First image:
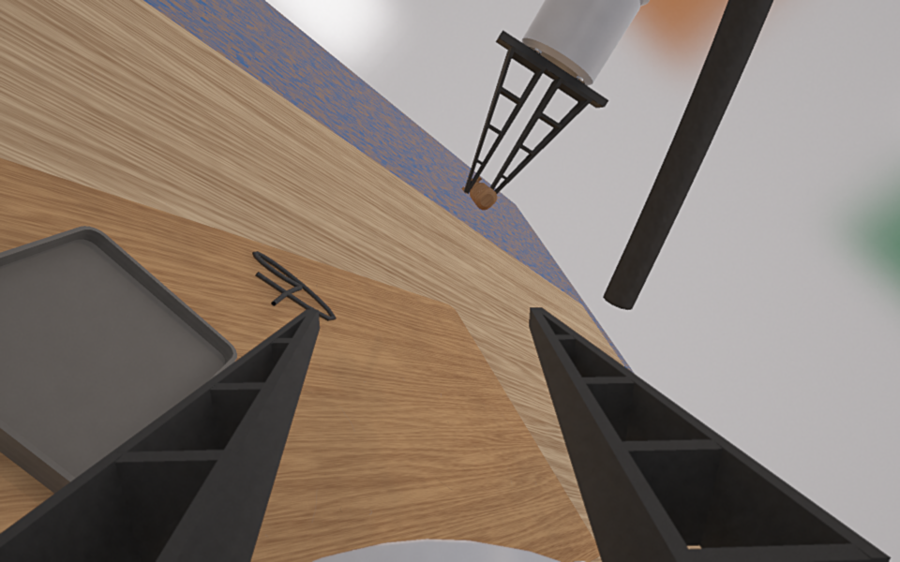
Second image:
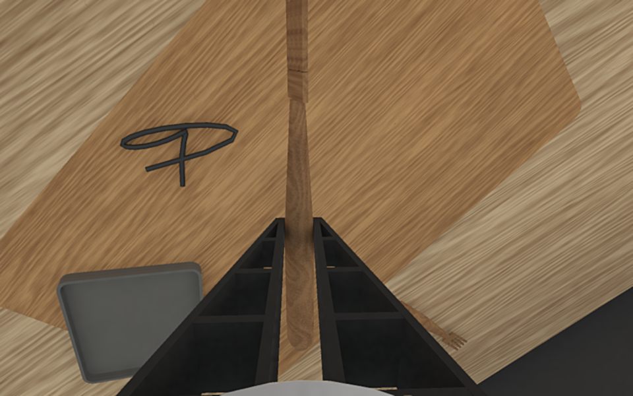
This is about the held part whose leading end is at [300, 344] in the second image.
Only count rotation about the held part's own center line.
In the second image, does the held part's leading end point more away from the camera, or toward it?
away
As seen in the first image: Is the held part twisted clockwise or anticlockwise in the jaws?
clockwise
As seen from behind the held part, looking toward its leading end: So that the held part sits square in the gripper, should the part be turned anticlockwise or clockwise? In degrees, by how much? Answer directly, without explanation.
clockwise, 17°
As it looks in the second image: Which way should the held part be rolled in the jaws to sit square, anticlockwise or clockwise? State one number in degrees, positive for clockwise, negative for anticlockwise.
+17
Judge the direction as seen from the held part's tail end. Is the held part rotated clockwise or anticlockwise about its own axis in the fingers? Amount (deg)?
anticlockwise, 17°
